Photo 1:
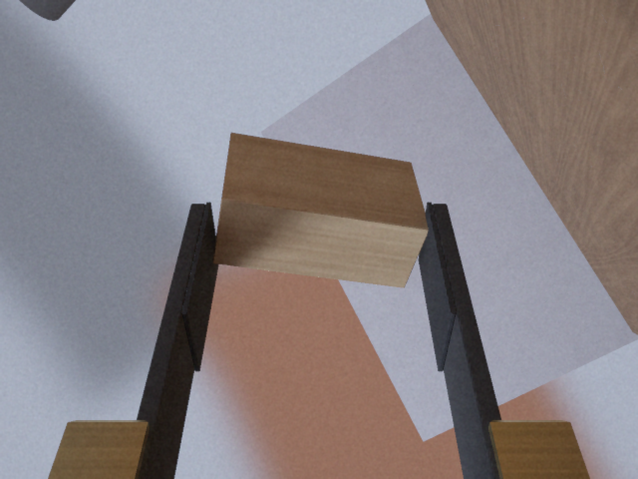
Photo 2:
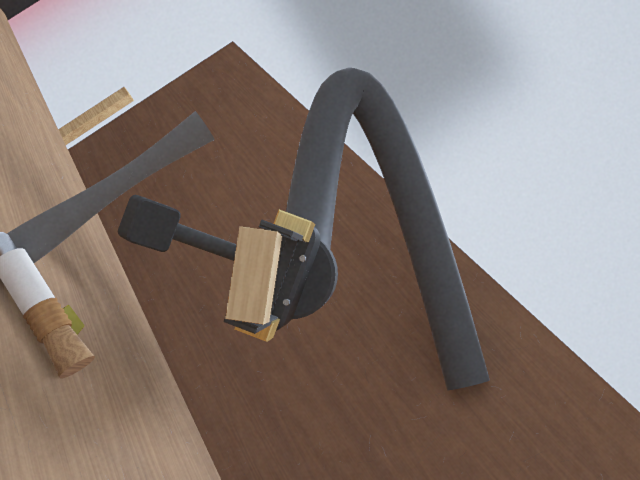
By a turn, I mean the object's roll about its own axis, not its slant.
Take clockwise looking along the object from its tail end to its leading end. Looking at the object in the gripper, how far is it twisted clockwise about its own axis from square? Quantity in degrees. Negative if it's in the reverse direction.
12.2
